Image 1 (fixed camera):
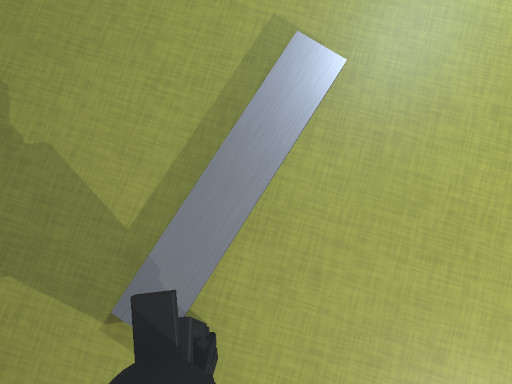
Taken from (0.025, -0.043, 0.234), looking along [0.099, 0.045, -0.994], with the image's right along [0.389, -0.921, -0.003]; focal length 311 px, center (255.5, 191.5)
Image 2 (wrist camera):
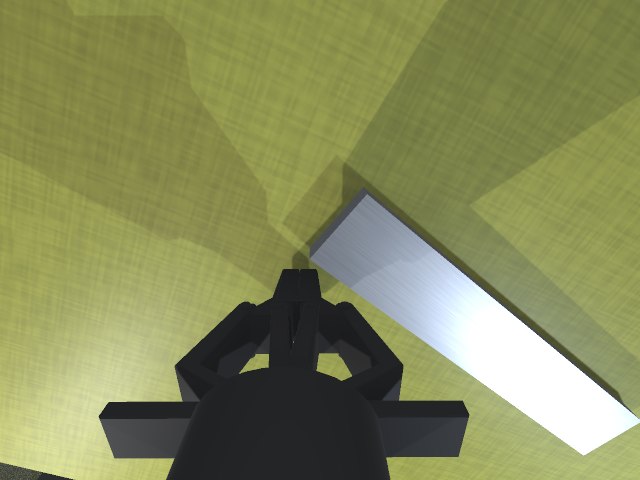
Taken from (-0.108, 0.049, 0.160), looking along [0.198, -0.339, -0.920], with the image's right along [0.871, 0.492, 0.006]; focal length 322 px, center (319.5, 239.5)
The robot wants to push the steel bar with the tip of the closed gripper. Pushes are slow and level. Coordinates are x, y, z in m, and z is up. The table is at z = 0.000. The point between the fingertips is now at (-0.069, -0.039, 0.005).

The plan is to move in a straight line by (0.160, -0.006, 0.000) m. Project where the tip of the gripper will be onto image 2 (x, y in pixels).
(508, 395)

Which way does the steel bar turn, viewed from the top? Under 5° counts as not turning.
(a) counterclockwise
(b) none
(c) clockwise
b
